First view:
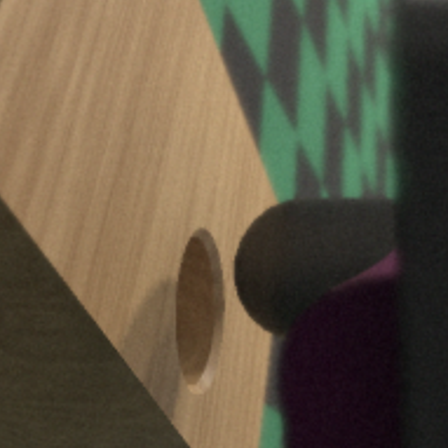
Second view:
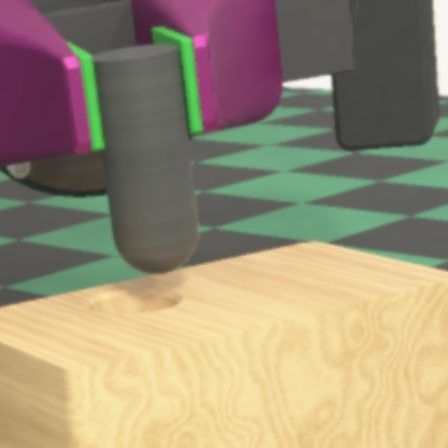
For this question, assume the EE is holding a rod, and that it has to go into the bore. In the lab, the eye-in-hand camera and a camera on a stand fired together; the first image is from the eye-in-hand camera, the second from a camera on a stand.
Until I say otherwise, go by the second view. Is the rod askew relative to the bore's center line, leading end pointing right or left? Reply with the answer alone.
Right
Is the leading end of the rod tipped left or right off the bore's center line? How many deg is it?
Right, 4°
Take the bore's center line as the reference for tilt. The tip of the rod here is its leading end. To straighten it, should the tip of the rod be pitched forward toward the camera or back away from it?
The tip should be pitched forward toward the camera.
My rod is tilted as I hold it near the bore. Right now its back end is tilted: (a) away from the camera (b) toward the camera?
b
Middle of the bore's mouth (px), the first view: (201, 309)
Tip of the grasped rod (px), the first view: (236, 268)
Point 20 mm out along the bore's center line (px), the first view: (377, 301)
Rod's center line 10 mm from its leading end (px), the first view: (326, 268)
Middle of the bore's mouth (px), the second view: (132, 301)
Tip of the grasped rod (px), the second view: (161, 272)
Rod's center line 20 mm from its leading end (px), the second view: (147, 164)
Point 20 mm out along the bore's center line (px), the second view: (126, 192)
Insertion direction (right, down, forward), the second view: [0.06, 0.94, 0.33]
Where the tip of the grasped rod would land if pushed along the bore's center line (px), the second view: (162, 298)
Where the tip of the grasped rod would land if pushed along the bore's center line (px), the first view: (192, 270)
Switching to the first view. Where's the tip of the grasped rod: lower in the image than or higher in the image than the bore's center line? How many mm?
Higher, 4.3 mm
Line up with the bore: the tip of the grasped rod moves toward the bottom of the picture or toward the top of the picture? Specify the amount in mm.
Down, 4.3 mm
